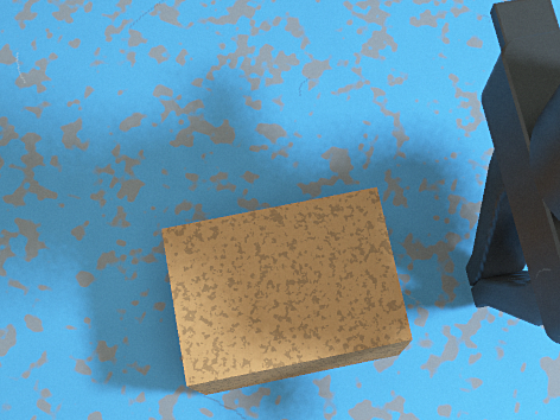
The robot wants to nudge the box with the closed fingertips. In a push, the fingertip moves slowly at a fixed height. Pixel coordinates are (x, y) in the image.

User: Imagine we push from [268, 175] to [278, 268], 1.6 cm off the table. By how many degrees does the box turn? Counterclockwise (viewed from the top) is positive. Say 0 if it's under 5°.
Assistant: 0
